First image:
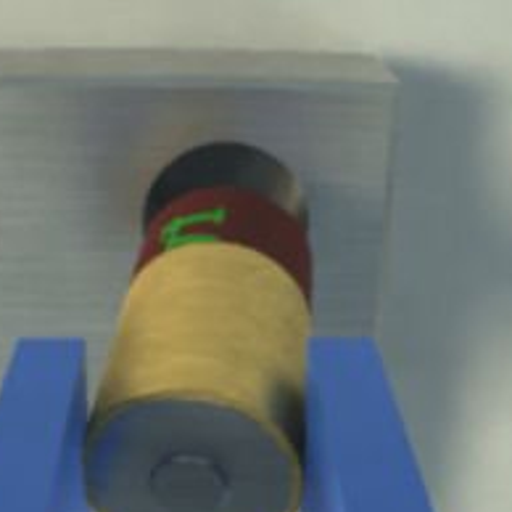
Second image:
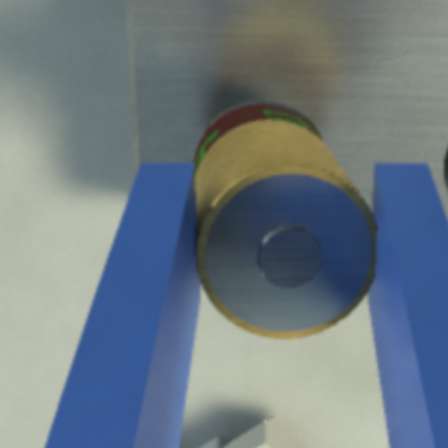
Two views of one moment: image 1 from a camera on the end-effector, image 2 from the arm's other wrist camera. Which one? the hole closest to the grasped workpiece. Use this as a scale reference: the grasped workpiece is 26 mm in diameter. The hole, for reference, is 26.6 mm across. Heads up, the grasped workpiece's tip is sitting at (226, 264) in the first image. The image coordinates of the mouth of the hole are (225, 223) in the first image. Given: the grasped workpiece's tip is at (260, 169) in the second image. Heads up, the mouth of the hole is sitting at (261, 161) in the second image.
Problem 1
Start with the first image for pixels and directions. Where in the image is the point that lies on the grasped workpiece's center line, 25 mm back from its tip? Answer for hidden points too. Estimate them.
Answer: (210, 357)
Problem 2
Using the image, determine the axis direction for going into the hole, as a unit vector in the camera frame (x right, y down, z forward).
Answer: [-0.01, -0.44, 0.90]
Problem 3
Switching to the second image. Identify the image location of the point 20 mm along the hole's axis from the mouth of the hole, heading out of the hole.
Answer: (259, 204)
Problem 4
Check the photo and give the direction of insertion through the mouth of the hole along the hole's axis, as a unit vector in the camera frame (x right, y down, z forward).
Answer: [-0.01, -0.44, 0.90]
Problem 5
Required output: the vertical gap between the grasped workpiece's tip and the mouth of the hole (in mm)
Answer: 11
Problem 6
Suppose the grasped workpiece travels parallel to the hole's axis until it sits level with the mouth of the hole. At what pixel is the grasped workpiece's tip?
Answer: (261, 148)
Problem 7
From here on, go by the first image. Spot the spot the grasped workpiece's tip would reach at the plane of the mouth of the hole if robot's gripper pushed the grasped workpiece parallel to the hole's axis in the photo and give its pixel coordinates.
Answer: (224, 241)
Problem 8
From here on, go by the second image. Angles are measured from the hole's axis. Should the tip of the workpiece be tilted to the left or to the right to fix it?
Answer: The tip should be tilted to the right.
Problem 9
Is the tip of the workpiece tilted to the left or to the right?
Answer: The tip is tilted to the left.
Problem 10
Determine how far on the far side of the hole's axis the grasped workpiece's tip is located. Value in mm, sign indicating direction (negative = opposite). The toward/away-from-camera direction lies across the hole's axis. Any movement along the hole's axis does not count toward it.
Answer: -3
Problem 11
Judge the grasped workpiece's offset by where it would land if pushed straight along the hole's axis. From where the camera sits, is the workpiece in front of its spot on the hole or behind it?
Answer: in front
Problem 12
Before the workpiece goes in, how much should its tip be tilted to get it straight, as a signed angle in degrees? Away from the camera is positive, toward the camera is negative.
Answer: -10°
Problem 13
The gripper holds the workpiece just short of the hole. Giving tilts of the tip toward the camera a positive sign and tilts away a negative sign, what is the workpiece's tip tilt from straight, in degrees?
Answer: -10°
